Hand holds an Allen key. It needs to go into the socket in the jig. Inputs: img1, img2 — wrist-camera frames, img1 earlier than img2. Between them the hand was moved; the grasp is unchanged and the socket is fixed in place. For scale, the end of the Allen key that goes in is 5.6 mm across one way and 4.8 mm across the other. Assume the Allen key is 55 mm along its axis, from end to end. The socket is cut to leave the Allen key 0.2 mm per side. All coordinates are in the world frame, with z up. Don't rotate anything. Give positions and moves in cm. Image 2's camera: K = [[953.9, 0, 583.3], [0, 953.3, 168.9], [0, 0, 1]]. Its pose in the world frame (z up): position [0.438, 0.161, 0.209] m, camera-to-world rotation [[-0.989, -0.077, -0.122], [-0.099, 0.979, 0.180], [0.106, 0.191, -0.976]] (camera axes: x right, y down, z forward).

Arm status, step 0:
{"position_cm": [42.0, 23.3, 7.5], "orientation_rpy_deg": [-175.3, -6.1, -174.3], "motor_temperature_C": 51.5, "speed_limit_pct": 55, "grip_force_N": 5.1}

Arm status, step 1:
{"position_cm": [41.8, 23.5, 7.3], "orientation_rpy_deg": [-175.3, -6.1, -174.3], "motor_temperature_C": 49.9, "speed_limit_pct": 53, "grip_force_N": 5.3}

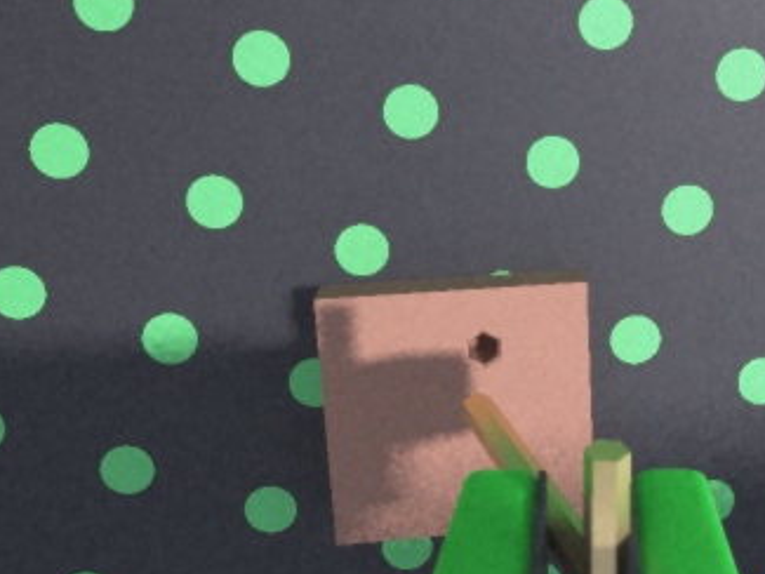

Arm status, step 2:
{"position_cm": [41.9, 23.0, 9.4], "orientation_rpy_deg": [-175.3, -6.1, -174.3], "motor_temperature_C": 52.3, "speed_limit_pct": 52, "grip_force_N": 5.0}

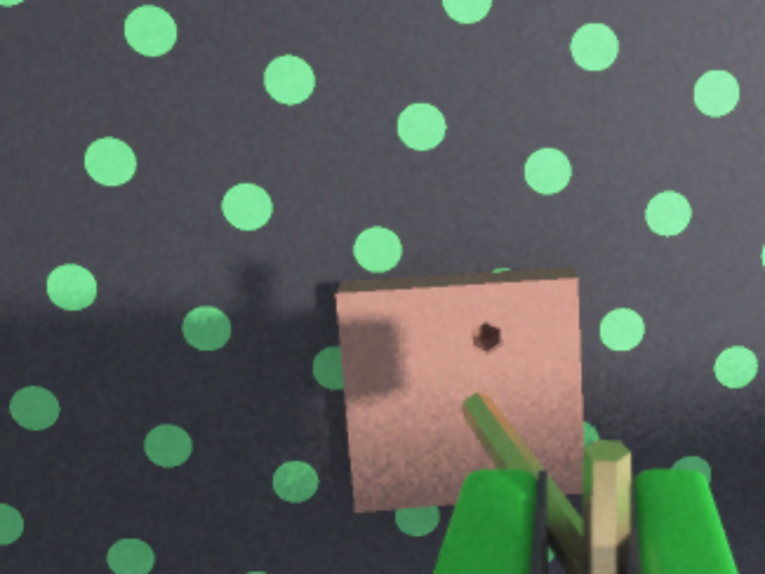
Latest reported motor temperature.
52.3 C

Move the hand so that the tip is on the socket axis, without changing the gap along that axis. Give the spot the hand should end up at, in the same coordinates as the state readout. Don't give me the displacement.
[41.7, 23.0, 9.4]
